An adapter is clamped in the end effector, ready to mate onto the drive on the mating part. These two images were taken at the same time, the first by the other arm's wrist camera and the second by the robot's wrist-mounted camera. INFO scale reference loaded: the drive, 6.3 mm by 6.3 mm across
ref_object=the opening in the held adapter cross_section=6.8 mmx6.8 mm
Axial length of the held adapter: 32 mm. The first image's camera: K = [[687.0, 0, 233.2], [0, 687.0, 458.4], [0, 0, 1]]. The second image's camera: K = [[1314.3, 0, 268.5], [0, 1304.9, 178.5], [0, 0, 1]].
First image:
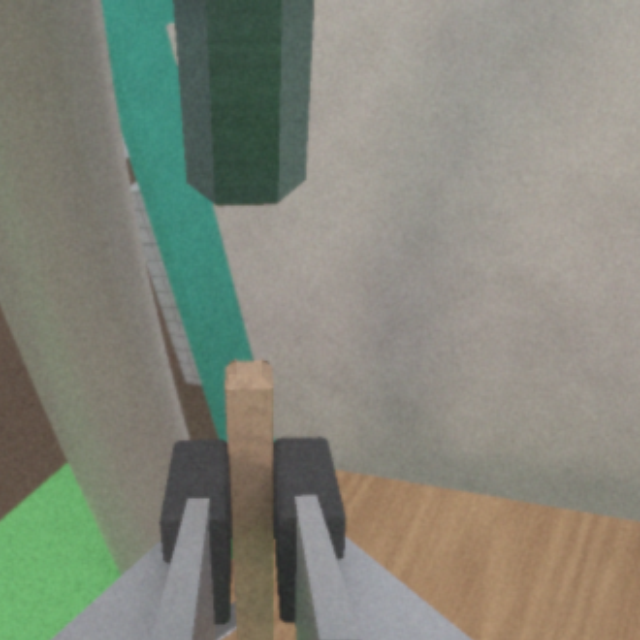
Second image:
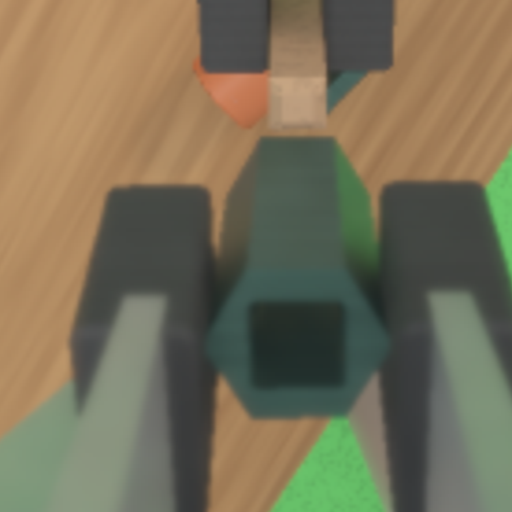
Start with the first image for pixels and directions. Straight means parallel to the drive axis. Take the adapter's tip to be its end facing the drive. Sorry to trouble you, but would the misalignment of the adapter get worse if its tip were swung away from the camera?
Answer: Yes

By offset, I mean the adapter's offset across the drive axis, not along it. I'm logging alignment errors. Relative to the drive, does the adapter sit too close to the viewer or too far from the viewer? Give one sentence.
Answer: It sits too close to the viewer.

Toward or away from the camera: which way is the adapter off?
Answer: Toward the camera

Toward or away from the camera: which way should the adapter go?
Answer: Away from the camera
